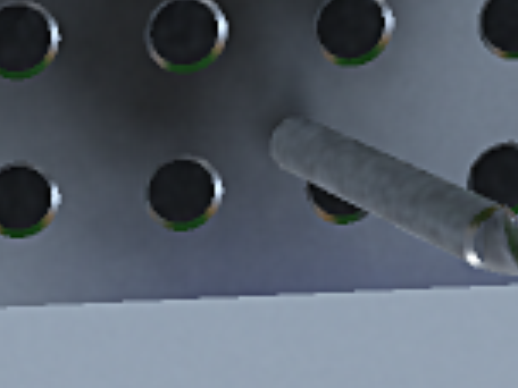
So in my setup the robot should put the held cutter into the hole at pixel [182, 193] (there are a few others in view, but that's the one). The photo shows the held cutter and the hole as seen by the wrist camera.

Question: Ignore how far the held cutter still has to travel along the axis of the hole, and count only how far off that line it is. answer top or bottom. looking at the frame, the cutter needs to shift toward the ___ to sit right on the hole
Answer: bottom
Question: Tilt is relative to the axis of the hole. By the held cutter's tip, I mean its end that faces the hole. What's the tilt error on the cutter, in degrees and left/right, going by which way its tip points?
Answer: 14° left
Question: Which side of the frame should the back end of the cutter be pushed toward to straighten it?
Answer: Left
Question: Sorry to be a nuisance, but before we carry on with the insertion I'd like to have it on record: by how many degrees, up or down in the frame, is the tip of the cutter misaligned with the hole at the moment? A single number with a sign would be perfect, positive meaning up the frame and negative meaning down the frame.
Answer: -2°
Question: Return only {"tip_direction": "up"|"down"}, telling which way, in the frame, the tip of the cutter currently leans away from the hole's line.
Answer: {"tip_direction": "down"}
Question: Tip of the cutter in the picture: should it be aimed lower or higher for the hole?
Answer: higher
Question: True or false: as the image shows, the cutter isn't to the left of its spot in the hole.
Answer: True
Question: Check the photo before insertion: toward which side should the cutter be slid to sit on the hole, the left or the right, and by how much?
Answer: The left, 8.0 mm
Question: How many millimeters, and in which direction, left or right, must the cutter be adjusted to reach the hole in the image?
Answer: 8.0 mm, left
